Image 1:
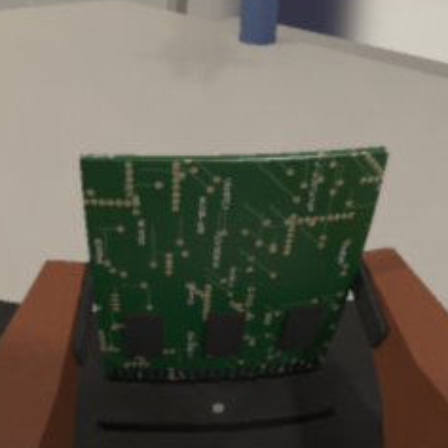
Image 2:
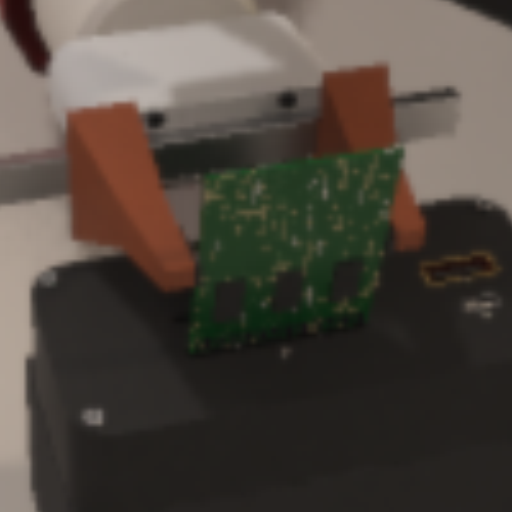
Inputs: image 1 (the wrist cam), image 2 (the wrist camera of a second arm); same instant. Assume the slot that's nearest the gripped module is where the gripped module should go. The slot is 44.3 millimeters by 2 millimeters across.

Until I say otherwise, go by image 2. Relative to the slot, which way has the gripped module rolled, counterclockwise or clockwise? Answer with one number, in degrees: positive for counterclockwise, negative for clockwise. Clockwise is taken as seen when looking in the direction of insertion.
0
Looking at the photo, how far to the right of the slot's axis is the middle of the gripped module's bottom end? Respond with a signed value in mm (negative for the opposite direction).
0
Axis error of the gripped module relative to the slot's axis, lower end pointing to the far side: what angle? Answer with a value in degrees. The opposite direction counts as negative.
0
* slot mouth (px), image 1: [215, 378]
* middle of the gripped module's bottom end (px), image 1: [215, 374]
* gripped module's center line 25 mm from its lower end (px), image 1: [227, 298]
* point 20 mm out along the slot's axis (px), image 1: [224, 321]
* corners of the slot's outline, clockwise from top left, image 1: [106, 373], [318, 363], [320, 370], [105, 380]
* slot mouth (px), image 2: [278, 339]
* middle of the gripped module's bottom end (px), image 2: [279, 334]
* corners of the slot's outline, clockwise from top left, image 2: [187, 352], [364, 320], [367, 326], [189, 358]
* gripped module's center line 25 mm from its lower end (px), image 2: [290, 258]
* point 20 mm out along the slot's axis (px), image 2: [287, 279]
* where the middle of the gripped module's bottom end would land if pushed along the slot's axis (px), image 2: [278, 339]
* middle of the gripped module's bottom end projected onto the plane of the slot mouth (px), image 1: [215, 378]
